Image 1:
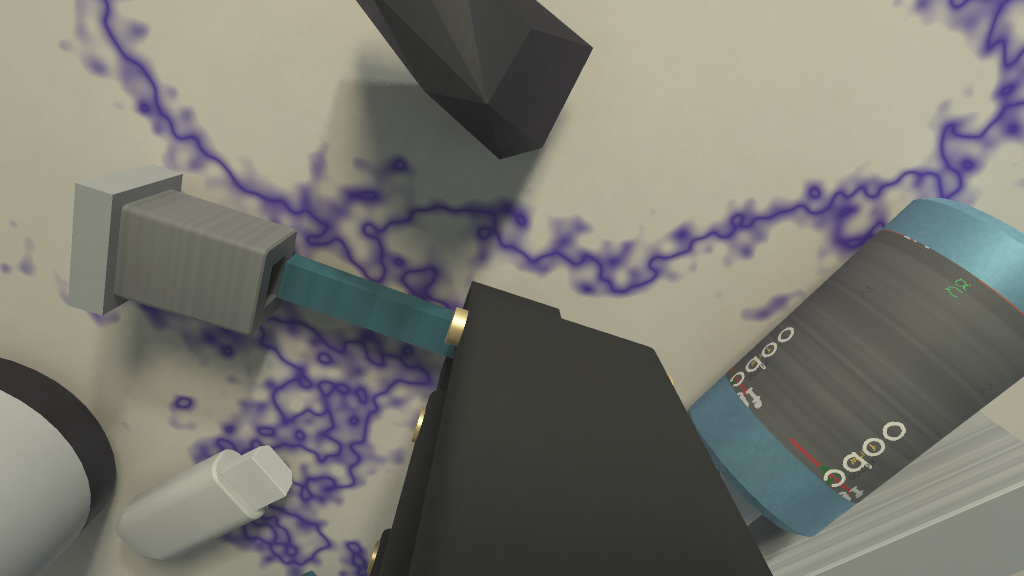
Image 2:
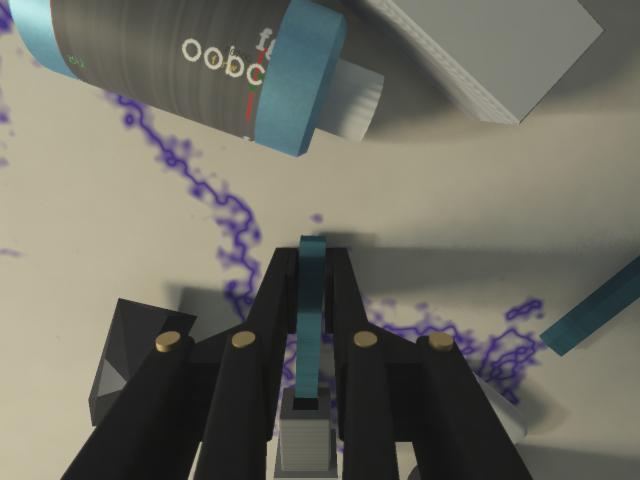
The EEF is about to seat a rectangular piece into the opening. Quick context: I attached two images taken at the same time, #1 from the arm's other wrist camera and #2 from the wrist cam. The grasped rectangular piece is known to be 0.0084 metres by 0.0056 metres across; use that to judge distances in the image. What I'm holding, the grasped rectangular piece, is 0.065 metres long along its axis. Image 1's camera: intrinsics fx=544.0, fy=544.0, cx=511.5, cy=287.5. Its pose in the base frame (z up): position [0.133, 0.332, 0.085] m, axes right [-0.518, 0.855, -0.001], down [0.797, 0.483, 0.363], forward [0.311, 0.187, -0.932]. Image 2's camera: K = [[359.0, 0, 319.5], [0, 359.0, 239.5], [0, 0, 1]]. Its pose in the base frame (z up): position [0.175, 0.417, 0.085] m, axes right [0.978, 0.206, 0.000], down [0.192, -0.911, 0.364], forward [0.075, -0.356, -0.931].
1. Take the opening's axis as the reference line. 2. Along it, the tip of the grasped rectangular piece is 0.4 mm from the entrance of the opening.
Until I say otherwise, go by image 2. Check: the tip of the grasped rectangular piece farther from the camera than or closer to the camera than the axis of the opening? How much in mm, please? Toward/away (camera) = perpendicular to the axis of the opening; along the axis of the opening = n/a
4.5 mm farther
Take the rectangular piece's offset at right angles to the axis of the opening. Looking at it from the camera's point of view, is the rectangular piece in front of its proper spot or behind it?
behind
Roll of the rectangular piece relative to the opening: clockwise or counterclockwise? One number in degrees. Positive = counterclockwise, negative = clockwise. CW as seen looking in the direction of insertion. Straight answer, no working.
0
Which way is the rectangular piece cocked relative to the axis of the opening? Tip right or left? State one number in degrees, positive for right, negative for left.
-3
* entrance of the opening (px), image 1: [275, 281]
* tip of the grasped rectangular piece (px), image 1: [285, 274]
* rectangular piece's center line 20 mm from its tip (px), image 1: [375, 306]
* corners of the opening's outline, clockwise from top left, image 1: [272, 266], [285, 255], [277, 295], [263, 308]
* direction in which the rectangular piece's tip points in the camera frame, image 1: [-0.93, -0.35, -0.14]
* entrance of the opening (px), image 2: [305, 402]
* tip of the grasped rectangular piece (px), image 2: [306, 392]
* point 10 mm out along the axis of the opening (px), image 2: [305, 381]
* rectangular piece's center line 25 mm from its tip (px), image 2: [308, 339]
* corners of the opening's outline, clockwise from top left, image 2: [293, 395], [318, 395], [318, 409], [292, 409]
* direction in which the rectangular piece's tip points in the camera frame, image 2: [-0.05, 0.93, 0.36]
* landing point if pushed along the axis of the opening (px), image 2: [306, 393]
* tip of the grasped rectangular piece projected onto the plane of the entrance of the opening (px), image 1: [283, 274]
